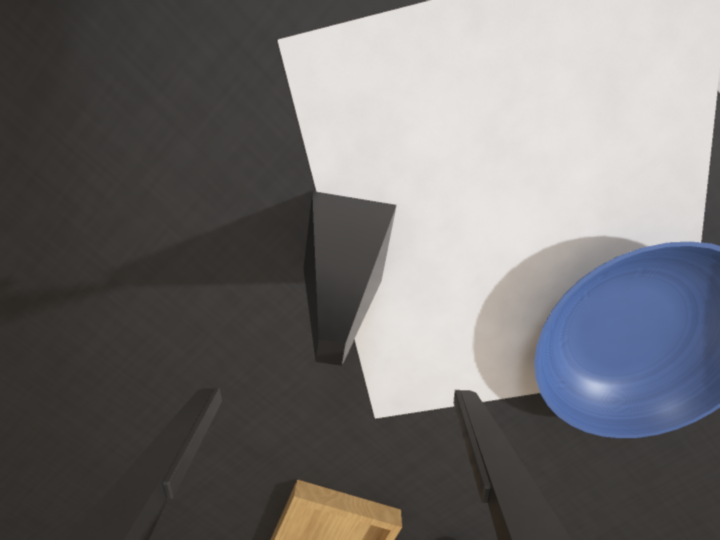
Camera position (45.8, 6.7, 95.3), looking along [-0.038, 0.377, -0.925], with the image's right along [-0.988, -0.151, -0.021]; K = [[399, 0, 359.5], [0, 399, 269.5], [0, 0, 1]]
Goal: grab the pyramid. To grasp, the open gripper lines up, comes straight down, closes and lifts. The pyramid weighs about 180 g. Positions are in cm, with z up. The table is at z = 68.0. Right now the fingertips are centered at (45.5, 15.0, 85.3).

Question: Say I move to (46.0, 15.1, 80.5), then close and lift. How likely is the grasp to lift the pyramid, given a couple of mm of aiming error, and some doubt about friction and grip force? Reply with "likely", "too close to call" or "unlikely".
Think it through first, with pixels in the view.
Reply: Open fingertips: (247, 317) and (418, 317)
Their height above the table: 12.5 cm
Way in: clear.
The fingers overlap it by 1.9 cm from their tips.
Width at the pads: 1.7 cm
Once gripped, the pads press on it about 15° from head-on.
Weight: about 180 g
Center of mass: (345, 259), 0.5 cm horizontally from the middle of where it's gripped
The pads can hold that.
Answer: likely

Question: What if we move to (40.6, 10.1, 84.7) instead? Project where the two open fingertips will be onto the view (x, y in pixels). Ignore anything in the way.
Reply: (404, 265) and (661, 265)

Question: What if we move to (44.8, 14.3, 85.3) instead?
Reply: (245, 377) and (482, 378)

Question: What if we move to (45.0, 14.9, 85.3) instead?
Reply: (236, 393) and (469, 395)

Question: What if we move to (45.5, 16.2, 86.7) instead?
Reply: (204, 457) and (453, 460)

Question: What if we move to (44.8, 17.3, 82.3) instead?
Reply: (262, 392) and (441, 393)

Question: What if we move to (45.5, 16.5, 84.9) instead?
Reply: (224, 420) and (440, 422)

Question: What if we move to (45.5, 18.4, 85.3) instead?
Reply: (219, 471) and (429, 474)

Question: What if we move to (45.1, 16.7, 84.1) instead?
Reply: (241, 409) and (445, 410)
